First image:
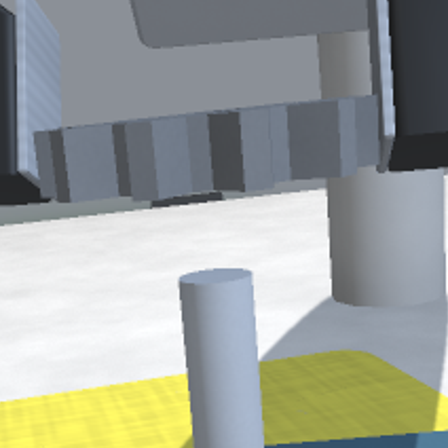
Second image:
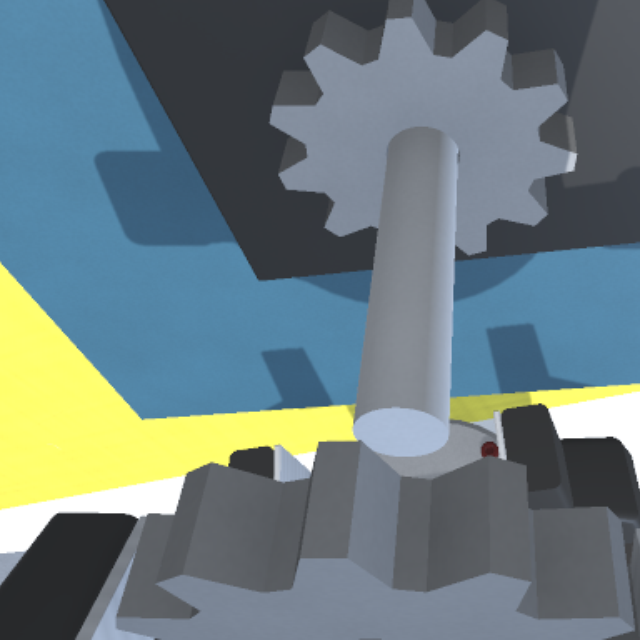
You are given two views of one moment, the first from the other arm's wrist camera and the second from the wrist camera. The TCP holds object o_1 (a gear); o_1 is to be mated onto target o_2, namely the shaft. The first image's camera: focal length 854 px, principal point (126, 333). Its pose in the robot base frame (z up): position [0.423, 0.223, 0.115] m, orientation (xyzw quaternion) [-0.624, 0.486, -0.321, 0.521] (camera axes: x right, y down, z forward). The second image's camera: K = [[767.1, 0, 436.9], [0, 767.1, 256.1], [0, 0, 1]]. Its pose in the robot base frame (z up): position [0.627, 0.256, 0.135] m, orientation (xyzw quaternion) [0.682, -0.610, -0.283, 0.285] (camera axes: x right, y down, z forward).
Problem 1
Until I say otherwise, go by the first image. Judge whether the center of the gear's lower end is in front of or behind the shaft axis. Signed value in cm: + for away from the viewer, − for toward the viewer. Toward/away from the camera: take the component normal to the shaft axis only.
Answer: 0.00
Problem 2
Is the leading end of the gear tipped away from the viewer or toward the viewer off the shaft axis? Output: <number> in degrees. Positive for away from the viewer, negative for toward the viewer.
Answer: 0
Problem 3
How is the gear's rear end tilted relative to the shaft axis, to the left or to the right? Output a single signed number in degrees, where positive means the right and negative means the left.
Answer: 0
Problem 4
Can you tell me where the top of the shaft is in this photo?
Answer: (215, 275)
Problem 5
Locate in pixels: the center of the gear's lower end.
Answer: (206, 178)
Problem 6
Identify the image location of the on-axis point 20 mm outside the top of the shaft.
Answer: (204, 141)
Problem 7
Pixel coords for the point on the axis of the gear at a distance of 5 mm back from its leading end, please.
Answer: (203, 144)
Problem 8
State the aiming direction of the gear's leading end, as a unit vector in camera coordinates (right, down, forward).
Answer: [0.11, 0.96, 0.25]
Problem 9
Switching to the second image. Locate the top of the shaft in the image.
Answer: (400, 433)
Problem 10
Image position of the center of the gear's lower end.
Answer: (390, 559)
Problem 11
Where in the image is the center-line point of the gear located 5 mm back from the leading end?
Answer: (386, 610)
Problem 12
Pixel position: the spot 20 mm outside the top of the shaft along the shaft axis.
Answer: (386, 613)
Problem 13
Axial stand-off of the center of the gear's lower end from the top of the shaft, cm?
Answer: 1.47 cm
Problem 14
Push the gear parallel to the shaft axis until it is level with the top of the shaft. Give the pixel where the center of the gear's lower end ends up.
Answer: (400, 433)
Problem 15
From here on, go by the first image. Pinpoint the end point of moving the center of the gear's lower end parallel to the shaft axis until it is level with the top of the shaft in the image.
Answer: (214, 275)
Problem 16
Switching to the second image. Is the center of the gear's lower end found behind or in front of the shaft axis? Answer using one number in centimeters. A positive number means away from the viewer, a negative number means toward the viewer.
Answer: 0.00
